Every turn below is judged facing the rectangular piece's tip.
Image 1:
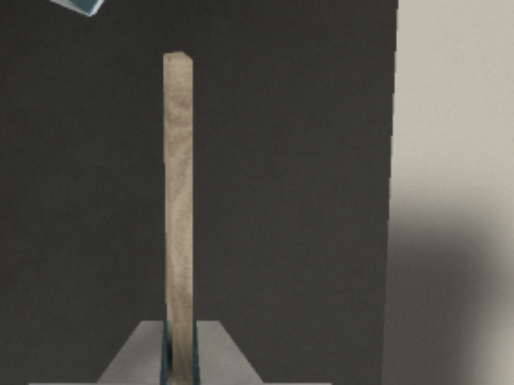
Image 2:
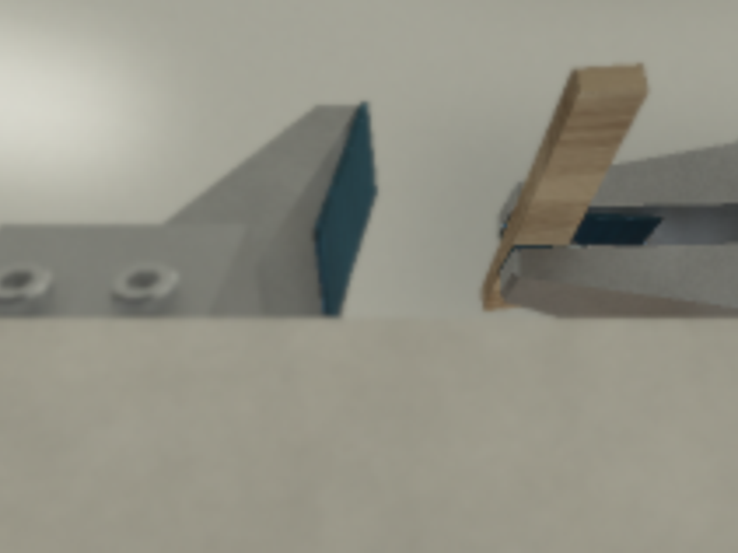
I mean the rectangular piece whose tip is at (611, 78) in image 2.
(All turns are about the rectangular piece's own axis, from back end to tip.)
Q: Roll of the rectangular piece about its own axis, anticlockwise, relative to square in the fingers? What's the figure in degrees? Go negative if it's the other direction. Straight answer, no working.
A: 8
